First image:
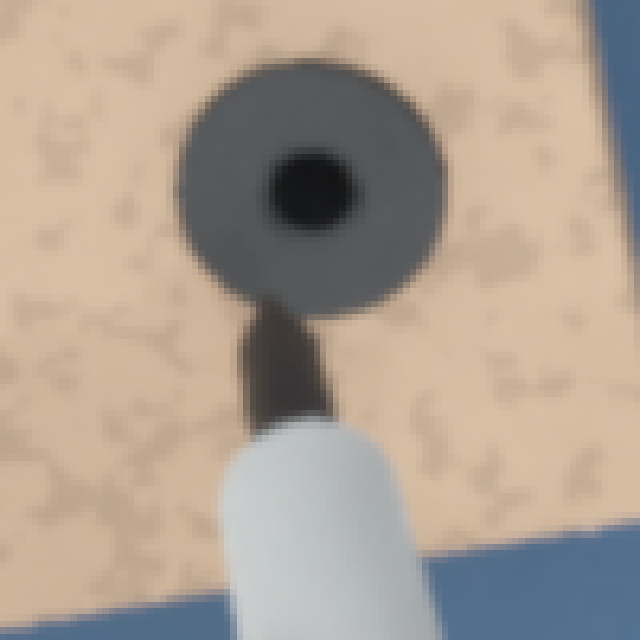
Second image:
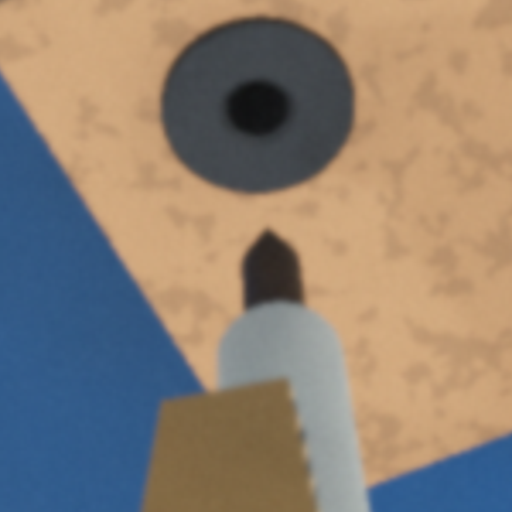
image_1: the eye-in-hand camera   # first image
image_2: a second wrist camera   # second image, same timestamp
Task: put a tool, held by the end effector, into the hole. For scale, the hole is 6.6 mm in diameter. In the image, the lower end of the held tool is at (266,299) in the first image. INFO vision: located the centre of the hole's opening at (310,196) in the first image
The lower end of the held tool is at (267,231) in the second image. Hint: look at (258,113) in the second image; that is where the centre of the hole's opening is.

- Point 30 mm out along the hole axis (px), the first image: (277,357)
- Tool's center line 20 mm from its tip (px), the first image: (295,435)
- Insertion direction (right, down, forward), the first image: [0.00, -0.35, 0.94]
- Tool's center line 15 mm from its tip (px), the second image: (273,295)
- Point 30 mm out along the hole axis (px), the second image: (269,271)
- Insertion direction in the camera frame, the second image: [0.00, -0.61, 0.79]
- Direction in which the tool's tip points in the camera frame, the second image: [0.00, -0.46, 0.89]
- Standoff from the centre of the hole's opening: 21 mm
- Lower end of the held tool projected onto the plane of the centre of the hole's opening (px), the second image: (259,125)
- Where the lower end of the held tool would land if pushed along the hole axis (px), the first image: (290,193)

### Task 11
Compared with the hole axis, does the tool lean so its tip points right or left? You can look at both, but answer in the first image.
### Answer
Left
